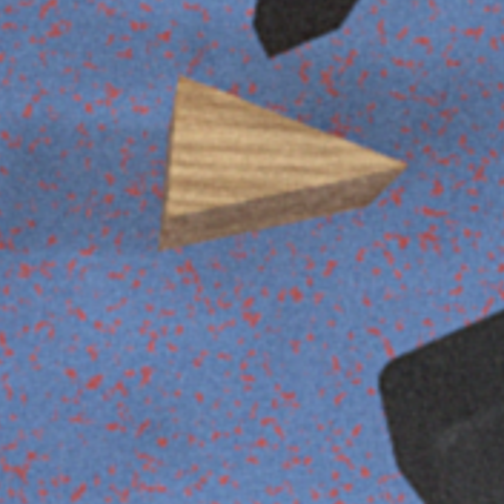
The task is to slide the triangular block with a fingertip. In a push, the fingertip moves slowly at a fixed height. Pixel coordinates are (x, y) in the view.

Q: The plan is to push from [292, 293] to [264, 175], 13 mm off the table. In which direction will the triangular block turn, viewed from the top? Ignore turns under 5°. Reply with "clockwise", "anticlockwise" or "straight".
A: anticlockwise
